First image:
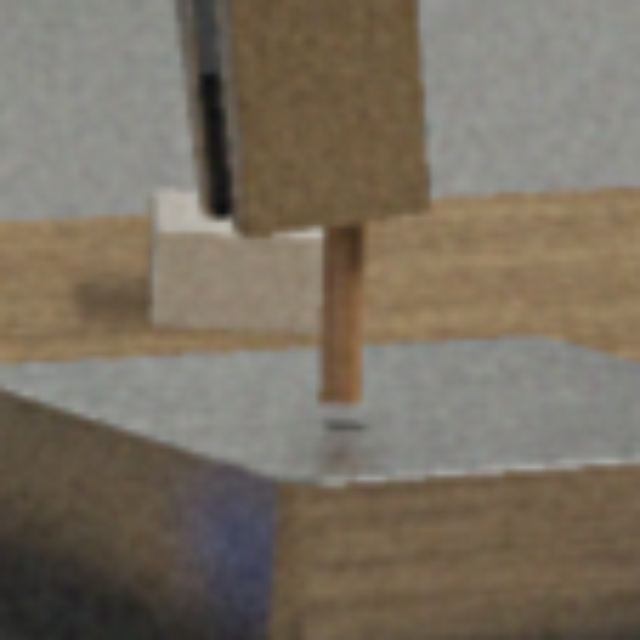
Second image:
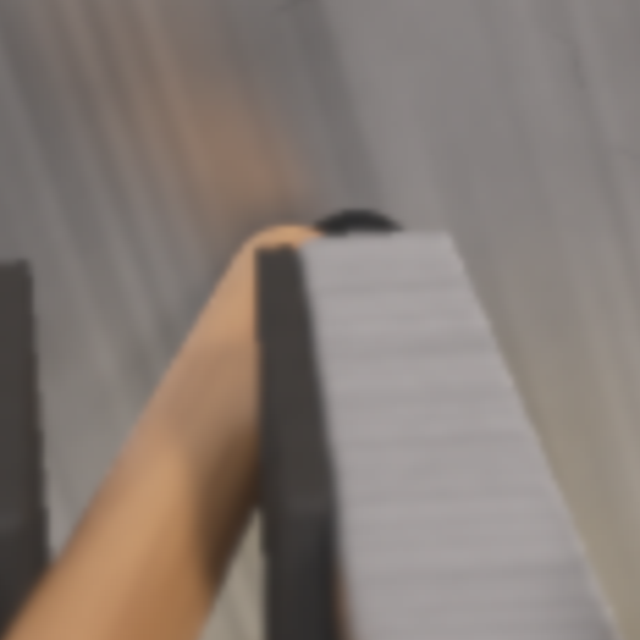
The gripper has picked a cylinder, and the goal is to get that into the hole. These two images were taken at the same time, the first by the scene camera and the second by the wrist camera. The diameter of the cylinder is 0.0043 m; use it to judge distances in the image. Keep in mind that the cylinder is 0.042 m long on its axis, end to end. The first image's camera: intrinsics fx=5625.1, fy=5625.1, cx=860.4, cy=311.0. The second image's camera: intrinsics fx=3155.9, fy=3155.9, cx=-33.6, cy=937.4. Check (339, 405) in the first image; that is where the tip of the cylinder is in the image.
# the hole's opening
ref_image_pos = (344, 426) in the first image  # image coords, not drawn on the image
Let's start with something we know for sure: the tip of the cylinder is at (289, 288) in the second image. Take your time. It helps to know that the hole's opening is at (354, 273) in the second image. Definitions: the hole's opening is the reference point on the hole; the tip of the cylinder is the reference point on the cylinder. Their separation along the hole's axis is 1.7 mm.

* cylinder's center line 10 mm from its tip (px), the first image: (343, 305)
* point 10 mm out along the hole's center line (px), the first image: (350, 327)
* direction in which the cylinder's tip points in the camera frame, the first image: [-0.03, 1.00, -0.04]
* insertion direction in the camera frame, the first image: [-0.07, 0.99, 0.15]
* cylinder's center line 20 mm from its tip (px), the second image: (197, 466)
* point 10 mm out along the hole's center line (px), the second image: (376, 362)
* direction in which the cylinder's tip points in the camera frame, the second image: [0.22, -0.44, 0.87]
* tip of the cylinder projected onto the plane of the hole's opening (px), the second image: (287, 273)
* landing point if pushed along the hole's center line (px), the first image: (338, 421)
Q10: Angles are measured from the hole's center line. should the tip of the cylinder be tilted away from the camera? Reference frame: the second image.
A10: no
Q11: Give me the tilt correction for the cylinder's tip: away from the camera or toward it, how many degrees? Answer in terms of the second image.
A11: Toward the camera, 4°
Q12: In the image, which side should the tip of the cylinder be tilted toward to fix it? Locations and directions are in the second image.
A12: Left
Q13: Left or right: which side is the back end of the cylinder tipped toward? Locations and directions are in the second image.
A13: Left
